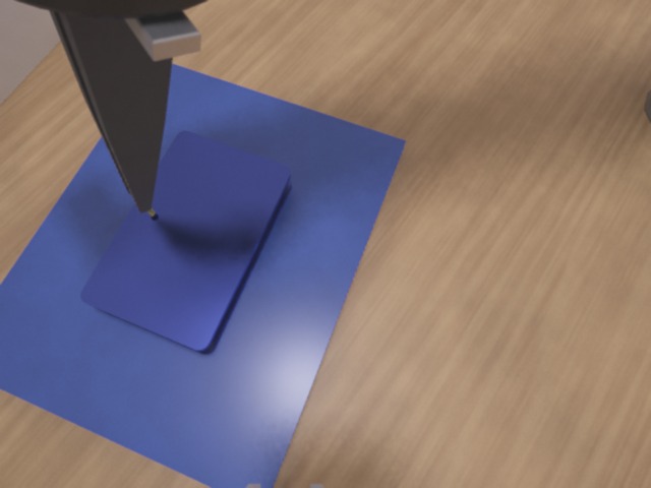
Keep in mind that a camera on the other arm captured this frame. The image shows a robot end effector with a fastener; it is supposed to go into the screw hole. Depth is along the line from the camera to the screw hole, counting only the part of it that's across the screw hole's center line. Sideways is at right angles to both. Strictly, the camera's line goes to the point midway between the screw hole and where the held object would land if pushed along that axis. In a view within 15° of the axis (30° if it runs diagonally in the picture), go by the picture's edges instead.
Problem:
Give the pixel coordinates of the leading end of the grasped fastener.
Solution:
(152, 213)

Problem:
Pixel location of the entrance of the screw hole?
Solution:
(154, 216)

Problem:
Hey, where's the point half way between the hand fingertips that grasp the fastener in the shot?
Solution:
(138, 200)

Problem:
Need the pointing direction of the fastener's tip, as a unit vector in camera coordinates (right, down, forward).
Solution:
[0.00, 0.37, 0.93]

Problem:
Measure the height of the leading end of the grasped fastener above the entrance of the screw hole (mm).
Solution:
4.3 mm

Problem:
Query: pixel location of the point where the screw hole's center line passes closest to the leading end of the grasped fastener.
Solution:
(152, 213)

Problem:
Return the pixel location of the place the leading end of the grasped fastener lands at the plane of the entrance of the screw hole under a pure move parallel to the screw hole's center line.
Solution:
(154, 216)
